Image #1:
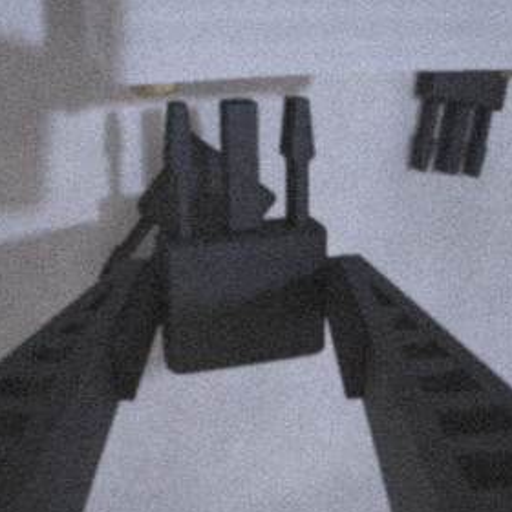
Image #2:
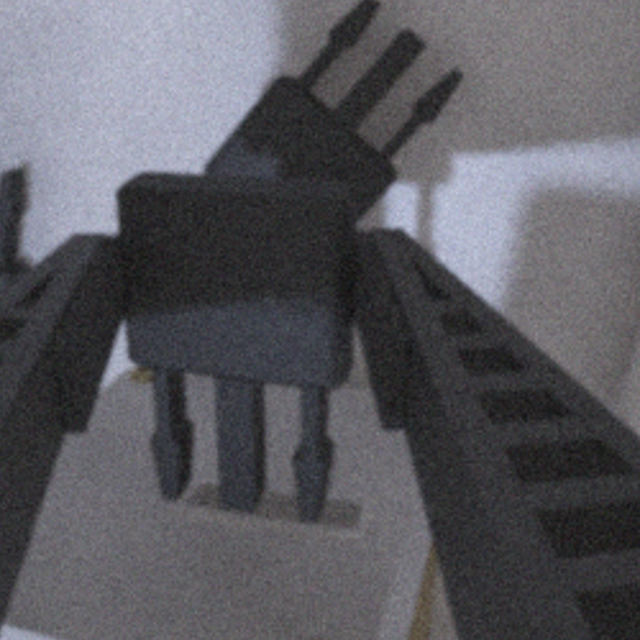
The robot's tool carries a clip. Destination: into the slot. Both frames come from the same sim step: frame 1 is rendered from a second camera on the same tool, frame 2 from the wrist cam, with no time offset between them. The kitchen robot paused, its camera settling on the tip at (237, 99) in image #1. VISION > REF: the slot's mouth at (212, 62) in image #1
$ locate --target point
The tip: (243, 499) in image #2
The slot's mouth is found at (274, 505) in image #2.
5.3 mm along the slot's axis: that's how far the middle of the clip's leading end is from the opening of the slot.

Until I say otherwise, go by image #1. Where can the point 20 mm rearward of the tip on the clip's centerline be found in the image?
(240, 221)
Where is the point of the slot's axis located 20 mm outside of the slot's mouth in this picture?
(216, 178)
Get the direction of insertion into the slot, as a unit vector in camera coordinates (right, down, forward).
[-0.02, -0.95, -0.31]
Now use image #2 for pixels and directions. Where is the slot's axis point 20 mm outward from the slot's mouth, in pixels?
(272, 383)
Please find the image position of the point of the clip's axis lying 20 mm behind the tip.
(239, 372)
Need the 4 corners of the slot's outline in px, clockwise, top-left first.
(201, 481), (364, 503), (354, 529), (185, 504)
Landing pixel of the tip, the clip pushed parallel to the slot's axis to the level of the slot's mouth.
(244, 530)
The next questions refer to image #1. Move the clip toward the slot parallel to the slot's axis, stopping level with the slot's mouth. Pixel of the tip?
(237, 66)
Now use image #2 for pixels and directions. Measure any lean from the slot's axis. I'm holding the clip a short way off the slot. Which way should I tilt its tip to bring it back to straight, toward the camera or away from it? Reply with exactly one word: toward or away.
toward
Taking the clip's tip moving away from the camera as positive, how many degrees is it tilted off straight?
4°
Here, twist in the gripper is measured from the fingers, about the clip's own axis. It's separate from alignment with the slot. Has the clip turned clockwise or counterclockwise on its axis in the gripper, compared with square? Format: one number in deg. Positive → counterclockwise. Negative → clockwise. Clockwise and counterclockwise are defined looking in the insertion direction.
-16
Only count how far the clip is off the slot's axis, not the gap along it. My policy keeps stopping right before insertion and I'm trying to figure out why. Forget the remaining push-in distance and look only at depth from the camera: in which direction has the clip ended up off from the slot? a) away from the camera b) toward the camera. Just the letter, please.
b
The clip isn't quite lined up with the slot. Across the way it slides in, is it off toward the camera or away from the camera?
toward
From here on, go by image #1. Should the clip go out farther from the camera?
Yes
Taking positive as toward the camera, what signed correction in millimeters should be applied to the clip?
-6.7 mm
